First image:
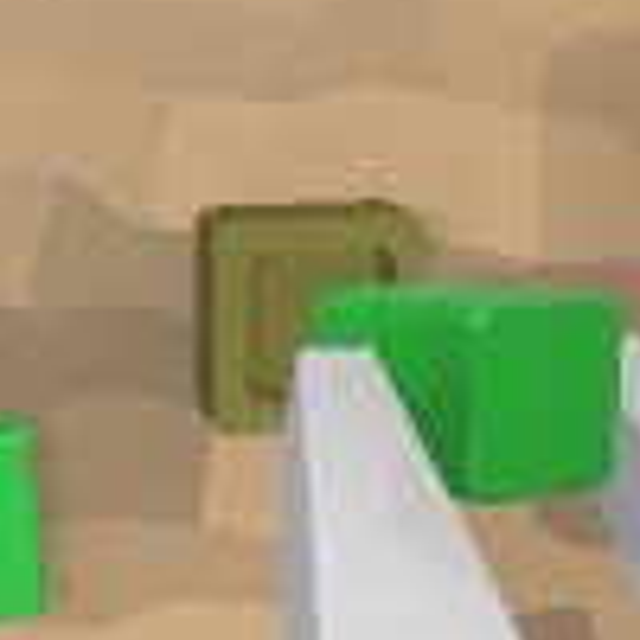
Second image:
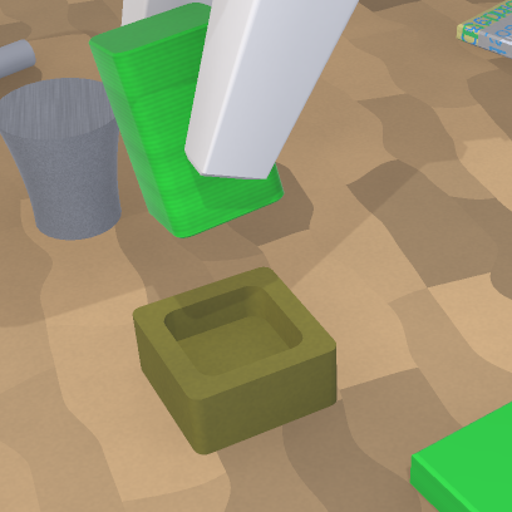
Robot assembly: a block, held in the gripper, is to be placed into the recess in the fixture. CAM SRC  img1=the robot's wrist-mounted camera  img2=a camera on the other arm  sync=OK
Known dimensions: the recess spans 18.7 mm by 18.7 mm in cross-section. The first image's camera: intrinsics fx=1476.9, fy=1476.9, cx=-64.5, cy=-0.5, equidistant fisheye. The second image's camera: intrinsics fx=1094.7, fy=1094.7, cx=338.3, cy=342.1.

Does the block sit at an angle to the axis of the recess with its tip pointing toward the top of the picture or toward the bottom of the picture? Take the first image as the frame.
Down
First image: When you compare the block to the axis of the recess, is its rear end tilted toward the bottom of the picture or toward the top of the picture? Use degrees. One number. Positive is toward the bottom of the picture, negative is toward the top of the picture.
-7
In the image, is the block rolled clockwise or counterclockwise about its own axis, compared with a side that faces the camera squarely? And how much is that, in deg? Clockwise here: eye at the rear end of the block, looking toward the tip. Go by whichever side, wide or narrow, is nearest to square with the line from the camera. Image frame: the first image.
14° counterclockwise
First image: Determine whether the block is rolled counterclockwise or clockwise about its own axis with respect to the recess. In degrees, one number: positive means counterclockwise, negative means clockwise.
-3
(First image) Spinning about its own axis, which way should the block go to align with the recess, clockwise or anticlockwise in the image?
It should go anticlockwise.
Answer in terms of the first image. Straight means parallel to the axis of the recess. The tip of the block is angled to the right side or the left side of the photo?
It is angled to the left side.
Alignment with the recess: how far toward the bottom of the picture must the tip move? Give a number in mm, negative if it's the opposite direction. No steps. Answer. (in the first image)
1.1
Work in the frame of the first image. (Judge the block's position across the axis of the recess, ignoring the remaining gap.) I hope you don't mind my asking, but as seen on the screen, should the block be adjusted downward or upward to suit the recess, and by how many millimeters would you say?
Downward, 1.1 mm
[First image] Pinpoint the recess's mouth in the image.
(321, 325)
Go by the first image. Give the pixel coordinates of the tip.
(383, 369)
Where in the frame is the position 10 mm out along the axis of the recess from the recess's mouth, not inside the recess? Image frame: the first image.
(344, 345)
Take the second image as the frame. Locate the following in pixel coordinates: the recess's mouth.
(232, 328)
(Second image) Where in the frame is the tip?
(215, 204)
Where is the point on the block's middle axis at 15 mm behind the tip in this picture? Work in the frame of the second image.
(185, 110)
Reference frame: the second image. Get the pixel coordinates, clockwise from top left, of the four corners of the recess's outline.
(158, 315), (258, 282), (309, 342), (204, 380)
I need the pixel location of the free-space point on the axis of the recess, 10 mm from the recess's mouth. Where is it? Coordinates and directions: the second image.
(228, 280)
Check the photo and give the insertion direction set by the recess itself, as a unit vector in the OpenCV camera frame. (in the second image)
[0.00, 0.76, 0.65]
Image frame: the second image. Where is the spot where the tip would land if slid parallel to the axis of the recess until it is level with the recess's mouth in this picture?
(227, 330)
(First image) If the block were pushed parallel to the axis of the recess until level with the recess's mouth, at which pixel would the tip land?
(321, 317)
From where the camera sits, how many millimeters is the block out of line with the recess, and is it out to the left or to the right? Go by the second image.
1.0 mm, to the left
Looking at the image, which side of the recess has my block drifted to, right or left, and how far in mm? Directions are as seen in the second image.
Left, 1.0 mm
